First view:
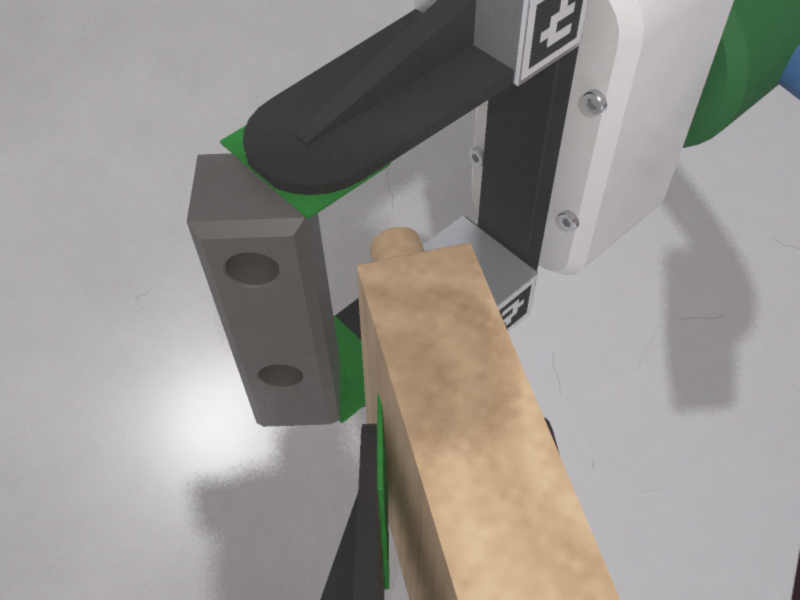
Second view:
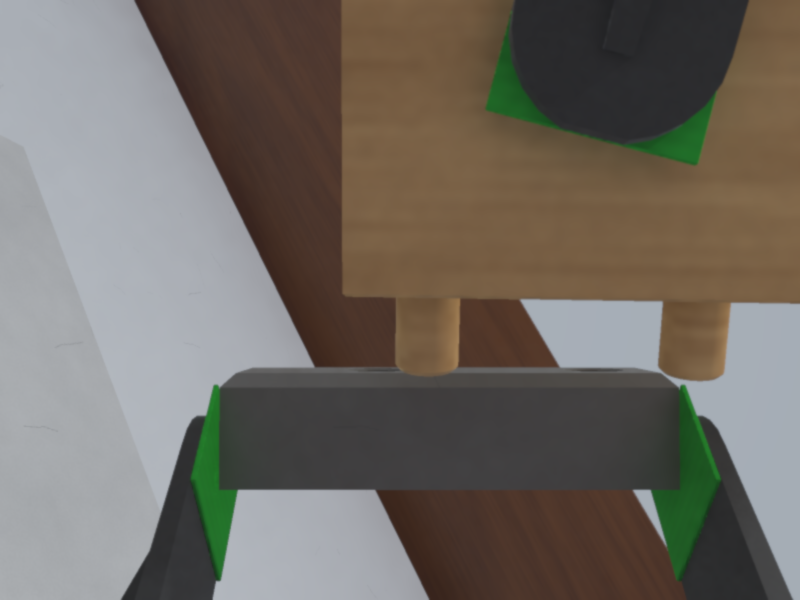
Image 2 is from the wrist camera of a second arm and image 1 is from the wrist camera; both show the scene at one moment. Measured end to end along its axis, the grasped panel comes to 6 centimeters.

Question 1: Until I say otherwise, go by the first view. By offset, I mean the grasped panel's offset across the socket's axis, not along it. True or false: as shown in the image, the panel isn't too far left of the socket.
True
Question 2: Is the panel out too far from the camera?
No
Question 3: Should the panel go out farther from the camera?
Yes
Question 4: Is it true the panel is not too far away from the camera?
Yes
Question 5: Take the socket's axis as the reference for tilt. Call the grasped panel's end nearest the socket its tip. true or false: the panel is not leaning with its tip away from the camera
false
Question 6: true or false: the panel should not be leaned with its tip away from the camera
true
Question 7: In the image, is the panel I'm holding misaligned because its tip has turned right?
No
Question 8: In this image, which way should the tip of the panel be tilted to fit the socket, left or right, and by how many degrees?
Right, 13 degrees
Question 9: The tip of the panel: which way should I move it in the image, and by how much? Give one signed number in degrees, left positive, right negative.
-13°
